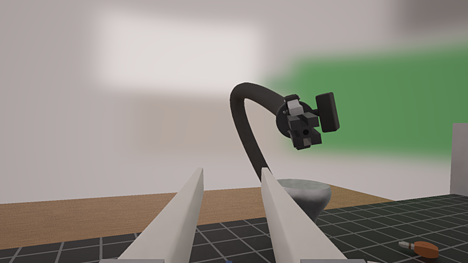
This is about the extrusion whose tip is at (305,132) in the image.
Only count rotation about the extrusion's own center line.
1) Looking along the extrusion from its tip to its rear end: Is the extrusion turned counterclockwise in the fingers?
No
